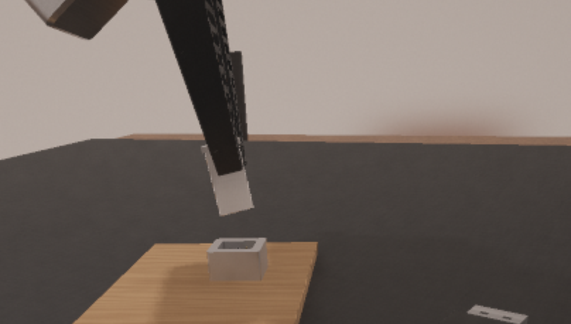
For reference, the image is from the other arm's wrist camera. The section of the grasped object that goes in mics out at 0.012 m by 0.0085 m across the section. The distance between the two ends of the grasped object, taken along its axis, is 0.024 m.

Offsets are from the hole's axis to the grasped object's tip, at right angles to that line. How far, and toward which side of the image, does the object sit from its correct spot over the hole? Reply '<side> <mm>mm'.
right 1mm
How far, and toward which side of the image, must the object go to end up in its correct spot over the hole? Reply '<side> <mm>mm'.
left 1mm
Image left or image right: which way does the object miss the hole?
Image right
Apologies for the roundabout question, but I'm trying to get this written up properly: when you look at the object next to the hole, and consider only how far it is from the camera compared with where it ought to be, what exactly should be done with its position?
Move it closer to the camera
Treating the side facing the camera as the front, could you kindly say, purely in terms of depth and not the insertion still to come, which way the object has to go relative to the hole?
Toward the front
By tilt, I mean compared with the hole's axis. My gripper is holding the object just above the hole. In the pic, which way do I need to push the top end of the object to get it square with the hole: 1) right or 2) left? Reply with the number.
1
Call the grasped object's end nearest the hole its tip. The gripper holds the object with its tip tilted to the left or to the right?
The tip is tilted to the right.
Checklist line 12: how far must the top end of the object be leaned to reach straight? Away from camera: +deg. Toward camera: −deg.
-6°
